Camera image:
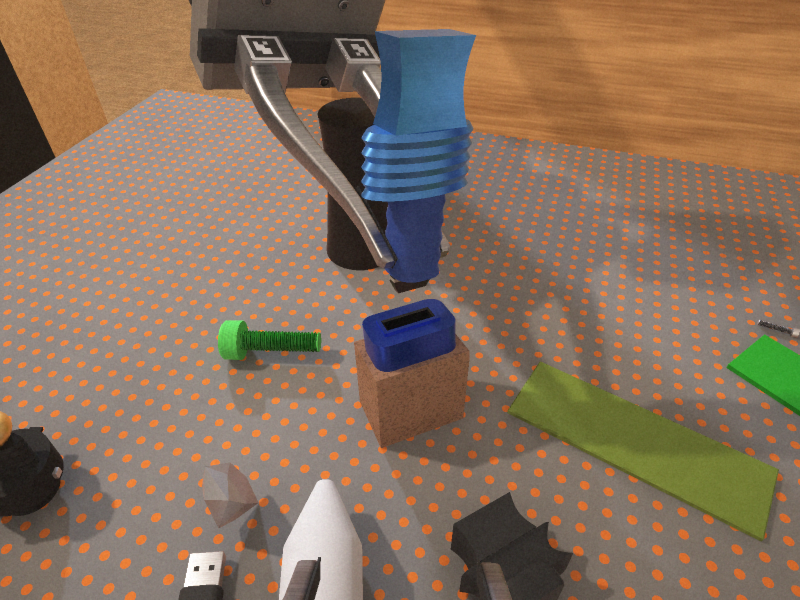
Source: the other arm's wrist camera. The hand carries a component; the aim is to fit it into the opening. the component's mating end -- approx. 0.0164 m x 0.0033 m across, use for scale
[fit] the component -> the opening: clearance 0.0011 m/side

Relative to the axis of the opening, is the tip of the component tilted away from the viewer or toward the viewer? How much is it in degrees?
Toward, 3.1 degrees
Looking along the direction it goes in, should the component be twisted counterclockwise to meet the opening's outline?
No.
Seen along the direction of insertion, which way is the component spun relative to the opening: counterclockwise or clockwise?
It's spun counterclockwise.
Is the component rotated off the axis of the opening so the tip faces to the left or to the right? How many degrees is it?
Left, 6.4 degrees
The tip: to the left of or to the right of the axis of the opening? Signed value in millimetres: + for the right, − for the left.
1.8
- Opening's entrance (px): (408, 318)
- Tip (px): (410, 288)
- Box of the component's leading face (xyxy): [395, 283, 425, 293]
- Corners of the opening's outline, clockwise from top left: (382, 321), (427, 308), (433, 315), (388, 329)
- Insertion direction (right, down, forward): [0.07, 0.82, 0.57]
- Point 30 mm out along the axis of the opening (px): (402, 251)
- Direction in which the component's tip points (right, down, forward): [-0.04, 0.85, 0.53]
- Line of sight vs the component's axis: 59.5 degrees
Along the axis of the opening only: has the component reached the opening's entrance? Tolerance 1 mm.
No
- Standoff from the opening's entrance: 13.7 mm
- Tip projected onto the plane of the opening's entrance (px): (412, 317)
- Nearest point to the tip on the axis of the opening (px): (405, 289)
